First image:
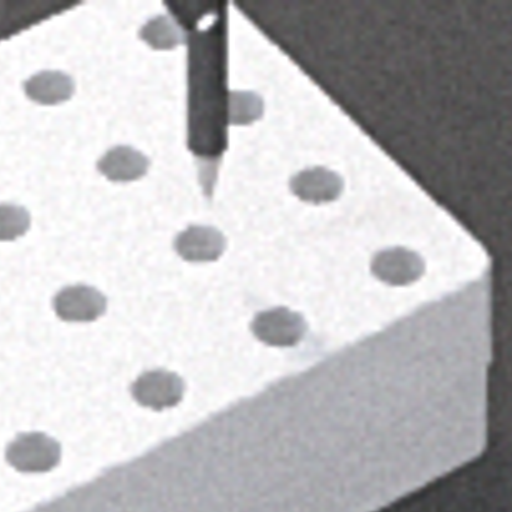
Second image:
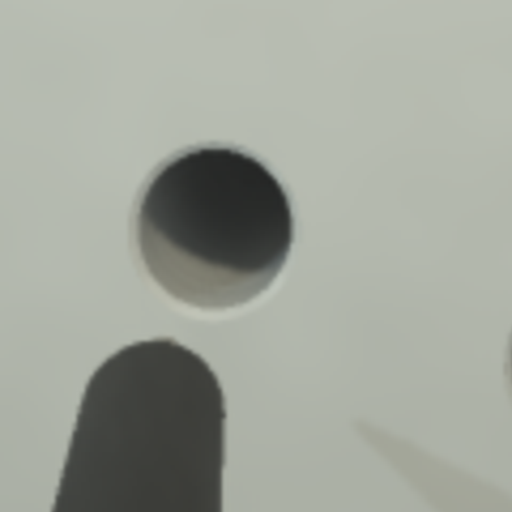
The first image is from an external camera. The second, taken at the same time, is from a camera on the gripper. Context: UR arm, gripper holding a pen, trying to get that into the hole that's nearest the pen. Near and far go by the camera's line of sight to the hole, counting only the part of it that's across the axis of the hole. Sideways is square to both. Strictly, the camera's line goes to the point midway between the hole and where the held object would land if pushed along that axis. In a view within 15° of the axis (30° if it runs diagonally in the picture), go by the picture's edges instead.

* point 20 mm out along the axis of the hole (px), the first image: (194, 169)
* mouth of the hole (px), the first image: (200, 241)

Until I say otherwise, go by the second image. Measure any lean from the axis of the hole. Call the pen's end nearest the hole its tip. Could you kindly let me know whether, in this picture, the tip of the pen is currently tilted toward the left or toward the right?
The tip is tilted toward the left.

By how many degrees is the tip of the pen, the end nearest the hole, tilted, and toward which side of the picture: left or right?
5° to the left
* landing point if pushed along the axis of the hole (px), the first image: (211, 255)

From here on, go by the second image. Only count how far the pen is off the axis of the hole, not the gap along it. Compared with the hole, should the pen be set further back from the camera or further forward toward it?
Further forward
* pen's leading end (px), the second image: (164, 338)
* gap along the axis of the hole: 13 mm
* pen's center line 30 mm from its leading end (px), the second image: (139, 497)
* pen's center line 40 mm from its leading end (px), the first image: (206, 46)
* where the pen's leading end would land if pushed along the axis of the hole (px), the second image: (188, 289)

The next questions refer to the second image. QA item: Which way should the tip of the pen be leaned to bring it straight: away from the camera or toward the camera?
The tip should be leaned 3° toward the camera.

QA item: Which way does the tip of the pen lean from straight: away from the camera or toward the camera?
The tip leans 3° away from the camera.
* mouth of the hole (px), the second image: (214, 231)
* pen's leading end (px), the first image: (207, 209)

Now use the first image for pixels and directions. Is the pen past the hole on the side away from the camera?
No

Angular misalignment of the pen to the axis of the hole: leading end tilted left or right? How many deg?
left, 4°

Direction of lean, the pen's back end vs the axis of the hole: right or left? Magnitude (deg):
right, 4°
